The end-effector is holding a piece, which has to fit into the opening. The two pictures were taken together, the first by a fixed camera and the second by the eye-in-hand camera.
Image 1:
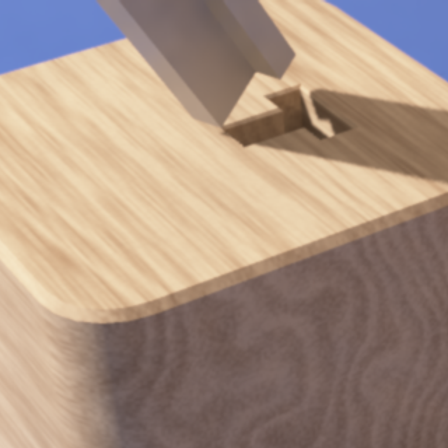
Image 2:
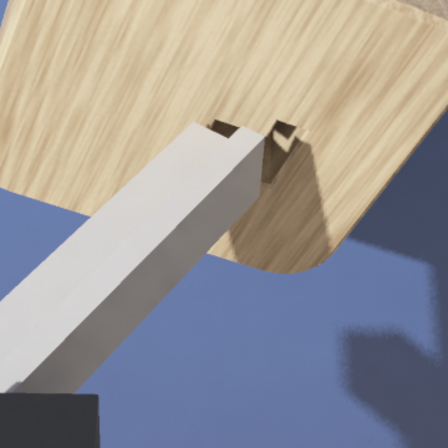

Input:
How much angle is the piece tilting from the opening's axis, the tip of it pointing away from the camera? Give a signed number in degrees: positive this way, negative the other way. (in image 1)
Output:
24

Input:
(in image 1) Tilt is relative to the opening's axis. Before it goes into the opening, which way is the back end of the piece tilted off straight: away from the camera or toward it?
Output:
The back end is tilted 24° toward the camera.

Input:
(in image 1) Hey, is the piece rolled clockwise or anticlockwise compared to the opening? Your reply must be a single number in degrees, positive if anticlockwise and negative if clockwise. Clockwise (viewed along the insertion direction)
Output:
21

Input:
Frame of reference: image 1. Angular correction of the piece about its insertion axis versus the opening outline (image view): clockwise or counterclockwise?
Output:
clockwise

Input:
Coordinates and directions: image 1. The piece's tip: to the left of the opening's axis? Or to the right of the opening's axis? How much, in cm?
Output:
Left, 0.58 cm

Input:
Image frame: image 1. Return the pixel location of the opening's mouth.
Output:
(281, 120)

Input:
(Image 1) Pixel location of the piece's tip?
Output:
(232, 82)

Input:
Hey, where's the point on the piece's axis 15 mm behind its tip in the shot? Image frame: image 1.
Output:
(179, 13)

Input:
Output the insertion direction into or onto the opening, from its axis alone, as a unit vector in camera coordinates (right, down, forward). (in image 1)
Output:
[0.00, 0.81, 0.58]

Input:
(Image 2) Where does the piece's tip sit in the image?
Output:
(227, 149)

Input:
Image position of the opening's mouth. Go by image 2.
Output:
(248, 146)

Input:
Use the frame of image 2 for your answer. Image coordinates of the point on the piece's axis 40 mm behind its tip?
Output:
(57, 317)

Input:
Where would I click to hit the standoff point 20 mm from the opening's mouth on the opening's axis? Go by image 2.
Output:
(244, 242)

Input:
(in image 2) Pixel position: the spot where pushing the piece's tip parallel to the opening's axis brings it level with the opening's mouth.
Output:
(228, 124)

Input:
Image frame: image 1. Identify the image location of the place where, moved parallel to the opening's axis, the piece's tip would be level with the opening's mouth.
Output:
(236, 122)
